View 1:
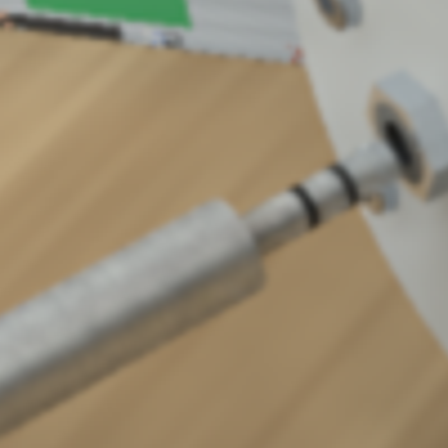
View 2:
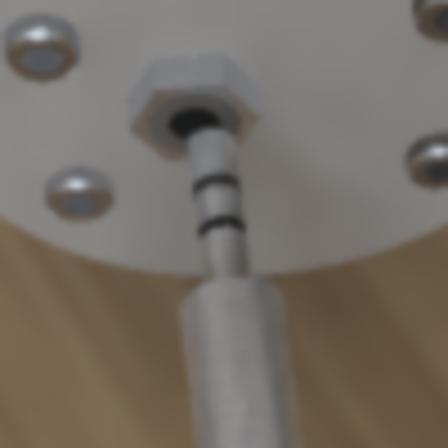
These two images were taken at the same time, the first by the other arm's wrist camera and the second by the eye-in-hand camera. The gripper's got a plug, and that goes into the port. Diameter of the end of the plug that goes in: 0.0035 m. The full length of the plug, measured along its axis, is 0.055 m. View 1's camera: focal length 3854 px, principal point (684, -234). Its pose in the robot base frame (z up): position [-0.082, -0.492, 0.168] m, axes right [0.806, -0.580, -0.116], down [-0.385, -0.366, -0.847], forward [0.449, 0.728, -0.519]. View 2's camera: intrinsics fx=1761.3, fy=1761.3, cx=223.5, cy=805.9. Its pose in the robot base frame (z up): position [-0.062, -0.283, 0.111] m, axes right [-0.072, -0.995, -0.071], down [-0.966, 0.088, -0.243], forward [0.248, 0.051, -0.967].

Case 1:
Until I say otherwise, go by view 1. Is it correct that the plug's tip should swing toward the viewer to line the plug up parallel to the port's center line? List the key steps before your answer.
Tip at (392, 158)
30 mm back along its center line: (49, 349)
If it were straight, that would be at (37, 335)
The difference has a component of 4.3 px toward the viewer
At about 3.43 px/mm, that's 4.3 / 3.43 = 1.3 mm
Its tail end leans asin(1.3 / 30) = 2° that way, so its tip points away from the viewer
Final answer: Yes
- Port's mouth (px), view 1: (398, 143)
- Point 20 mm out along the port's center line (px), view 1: (166, 259)
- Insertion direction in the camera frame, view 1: [0.82, -0.38, 0.44]
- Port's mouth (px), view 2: (194, 123)
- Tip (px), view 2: (209, 137)
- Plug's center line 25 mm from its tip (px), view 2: (249, 443)
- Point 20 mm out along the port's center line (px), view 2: (209, 365)
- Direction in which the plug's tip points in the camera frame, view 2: [-0.12, -0.96, 0.24]
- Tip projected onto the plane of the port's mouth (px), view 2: (208, 123)
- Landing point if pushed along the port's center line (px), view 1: (406, 151)
